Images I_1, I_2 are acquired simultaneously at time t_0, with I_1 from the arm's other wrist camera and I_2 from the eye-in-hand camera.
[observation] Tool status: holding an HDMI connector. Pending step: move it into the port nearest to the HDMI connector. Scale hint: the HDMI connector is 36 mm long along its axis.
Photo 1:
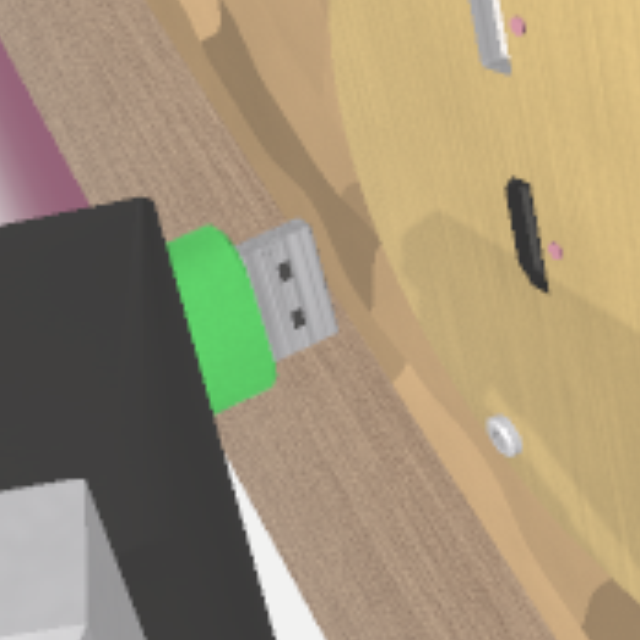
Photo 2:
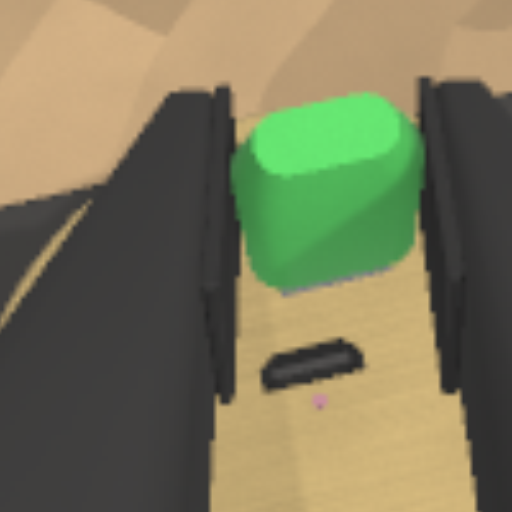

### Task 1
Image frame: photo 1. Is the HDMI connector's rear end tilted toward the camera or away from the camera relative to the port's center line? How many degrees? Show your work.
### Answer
If it were straight, the HDMI connector would be seen about 72° from end-on
It's seen about 72° from end-on
Its rear end leans 72 - 72 = 0°
Answer: 0 degrees

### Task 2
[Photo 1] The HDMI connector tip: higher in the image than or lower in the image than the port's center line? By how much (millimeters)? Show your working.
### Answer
Tip at (316, 271), port at (525, 233)
Gap along the axis ≈ 23.6 mm
Pushed straight in, it lands at (497, 188)
Its miss has a component of 52.5 px up in the image
Scale that way ≈ 8.94 px/mm
Offset = 52.5 / 8.94 = 5.9 mm
Answer: Higher, 5.9 mm

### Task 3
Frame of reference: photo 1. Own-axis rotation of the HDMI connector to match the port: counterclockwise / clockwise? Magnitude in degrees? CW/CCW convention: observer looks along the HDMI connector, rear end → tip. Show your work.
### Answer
Across its tip, its midline runs from (301, 217) to (330, 323)
Matched to the port, that would run from (301, 217) to (330, 323)
So it's rolled about 0°
Answer: 0 degrees

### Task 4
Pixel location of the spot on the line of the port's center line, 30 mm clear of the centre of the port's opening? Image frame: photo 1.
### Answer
(291, 342)

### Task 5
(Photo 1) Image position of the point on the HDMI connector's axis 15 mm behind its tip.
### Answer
(195, 327)

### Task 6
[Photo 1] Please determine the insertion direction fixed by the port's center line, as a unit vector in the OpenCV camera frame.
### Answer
[0.91, -0.39, 0.16]

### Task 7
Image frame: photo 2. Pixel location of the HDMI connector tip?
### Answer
(332, 268)

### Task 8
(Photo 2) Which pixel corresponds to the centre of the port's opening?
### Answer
(311, 363)

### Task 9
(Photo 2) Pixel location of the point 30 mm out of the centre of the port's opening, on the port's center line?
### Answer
(303, 288)

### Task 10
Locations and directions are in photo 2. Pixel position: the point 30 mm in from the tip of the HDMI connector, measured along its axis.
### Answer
(327, 161)

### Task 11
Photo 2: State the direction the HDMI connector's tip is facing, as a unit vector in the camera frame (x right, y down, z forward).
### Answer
[0.03, 0.56, 0.83]

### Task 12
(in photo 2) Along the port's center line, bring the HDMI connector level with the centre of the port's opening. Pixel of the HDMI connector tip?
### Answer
(334, 329)
